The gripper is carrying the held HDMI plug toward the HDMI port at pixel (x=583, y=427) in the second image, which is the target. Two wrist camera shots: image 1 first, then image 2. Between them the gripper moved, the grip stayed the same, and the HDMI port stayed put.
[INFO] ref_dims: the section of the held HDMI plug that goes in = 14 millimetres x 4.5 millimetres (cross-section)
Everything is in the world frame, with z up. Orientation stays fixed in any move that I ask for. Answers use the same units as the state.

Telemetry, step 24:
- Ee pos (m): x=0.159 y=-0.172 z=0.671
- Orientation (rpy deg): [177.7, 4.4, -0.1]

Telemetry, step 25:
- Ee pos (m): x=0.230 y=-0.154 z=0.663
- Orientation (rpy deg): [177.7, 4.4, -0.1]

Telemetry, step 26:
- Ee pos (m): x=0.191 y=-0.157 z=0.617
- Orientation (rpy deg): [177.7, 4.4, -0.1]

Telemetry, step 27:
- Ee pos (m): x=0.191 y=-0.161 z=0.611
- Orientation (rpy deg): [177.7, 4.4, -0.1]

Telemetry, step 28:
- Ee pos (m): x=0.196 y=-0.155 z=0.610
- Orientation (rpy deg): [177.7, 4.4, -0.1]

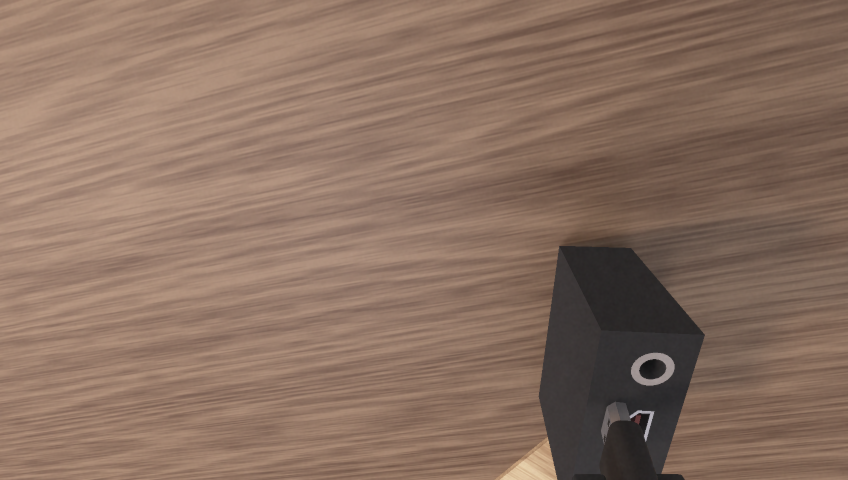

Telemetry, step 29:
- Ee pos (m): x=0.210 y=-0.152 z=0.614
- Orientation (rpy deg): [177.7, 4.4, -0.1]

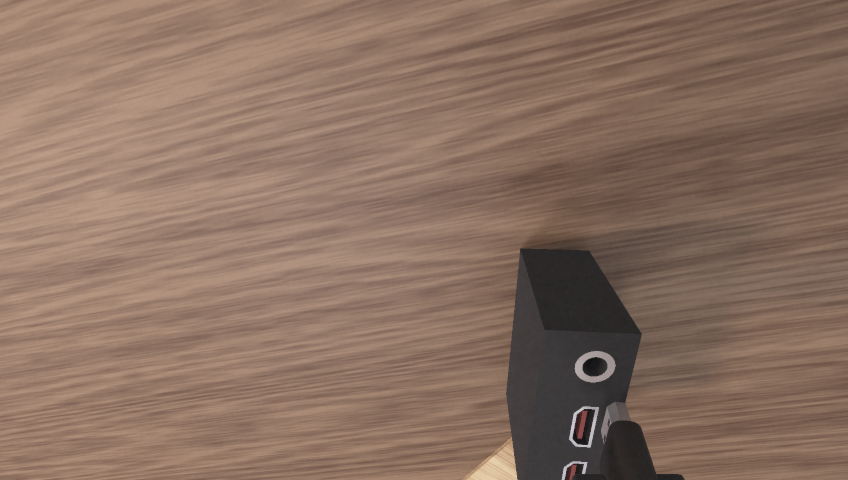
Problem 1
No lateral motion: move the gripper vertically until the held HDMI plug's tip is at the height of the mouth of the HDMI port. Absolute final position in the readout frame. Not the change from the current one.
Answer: x=0.210 y=-0.152 z=0.609

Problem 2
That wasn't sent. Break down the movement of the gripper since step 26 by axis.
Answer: x=0.019 y=0.005 z=-0.003
